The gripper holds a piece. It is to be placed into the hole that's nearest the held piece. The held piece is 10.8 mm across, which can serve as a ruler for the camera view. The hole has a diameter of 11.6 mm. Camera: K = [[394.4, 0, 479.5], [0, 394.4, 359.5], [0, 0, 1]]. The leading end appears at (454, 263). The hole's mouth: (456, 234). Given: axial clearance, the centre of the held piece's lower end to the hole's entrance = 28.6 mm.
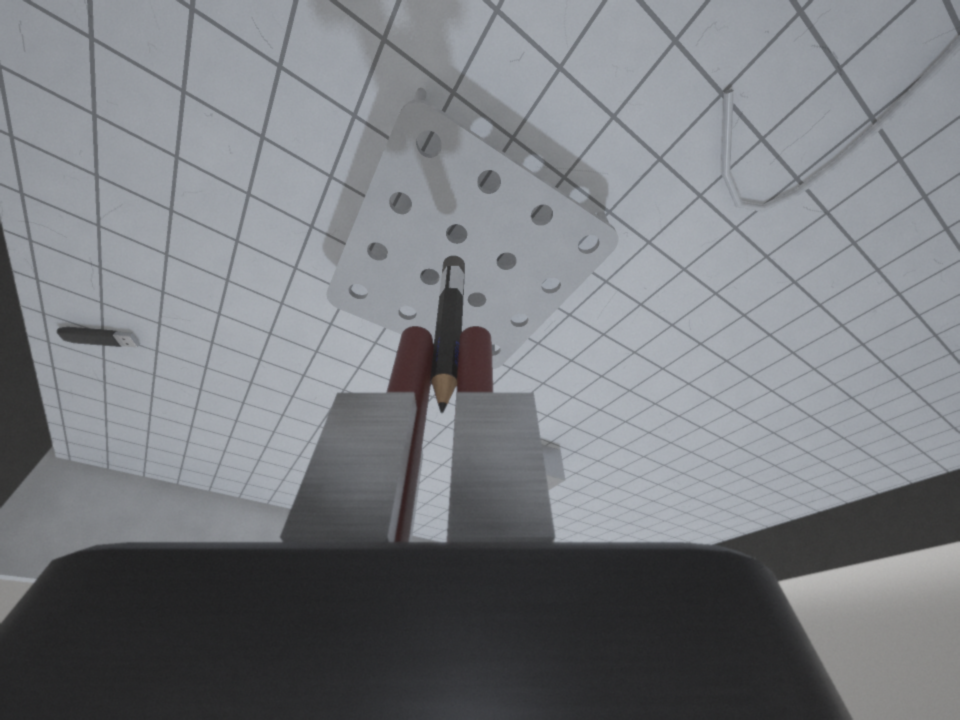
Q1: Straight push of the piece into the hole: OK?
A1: Yes. It's lined up and straight, so push it straight in.
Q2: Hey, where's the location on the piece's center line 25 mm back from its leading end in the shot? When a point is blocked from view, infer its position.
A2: (451, 296)
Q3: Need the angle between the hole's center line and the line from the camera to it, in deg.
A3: 30°
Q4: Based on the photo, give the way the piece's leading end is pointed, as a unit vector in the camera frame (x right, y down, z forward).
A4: [0.00, -0.73, 0.68]
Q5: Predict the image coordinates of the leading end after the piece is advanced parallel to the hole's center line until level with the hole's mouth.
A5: (456, 233)
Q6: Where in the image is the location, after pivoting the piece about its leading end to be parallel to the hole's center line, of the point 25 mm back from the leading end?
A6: (451, 295)
